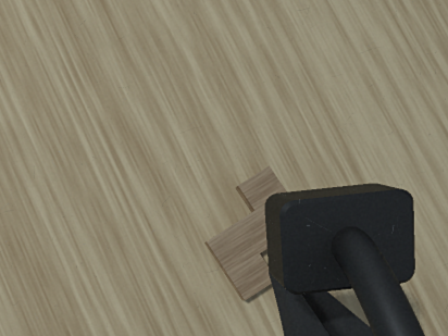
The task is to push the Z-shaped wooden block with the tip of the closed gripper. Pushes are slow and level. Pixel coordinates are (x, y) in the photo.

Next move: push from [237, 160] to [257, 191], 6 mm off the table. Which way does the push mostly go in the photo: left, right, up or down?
down

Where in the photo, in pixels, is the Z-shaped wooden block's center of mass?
[255, 232]

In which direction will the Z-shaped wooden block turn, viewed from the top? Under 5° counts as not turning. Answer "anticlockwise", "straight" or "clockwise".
clockwise
